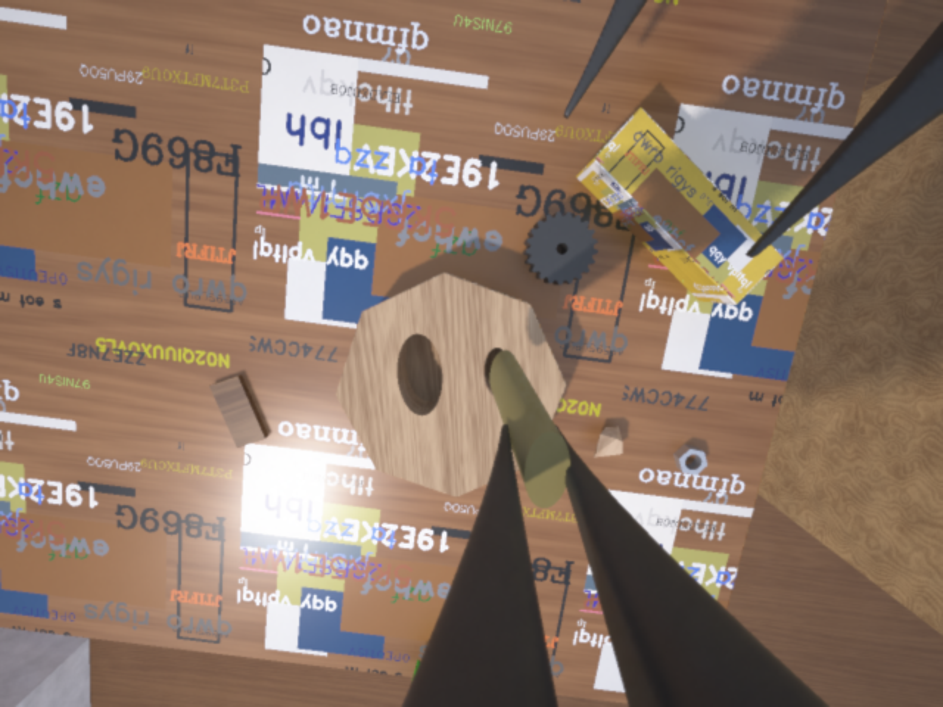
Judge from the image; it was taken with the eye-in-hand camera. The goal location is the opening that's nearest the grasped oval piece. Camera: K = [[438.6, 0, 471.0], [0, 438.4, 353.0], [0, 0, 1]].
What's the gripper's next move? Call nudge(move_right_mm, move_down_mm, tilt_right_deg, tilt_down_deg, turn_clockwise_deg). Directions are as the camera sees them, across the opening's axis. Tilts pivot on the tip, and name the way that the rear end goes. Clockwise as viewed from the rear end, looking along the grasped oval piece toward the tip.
nudge(-1.1, 5.9, -6, -8, -3)
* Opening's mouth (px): (497, 372)
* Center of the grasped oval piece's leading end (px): (504, 376)
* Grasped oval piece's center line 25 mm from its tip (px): (514, 398)
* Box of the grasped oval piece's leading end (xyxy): [490, 350, 518, 402]
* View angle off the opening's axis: 12.6°
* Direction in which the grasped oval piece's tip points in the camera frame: [-0.09, -0.31, 0.95]
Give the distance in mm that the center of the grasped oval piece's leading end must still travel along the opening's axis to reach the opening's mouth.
Hard to tell when looking along the axis: roughly 26 to 51 mm. A side view would settle it.
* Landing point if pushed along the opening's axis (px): (499, 361)
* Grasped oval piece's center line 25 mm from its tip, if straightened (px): (508, 390)
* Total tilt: 9.8°
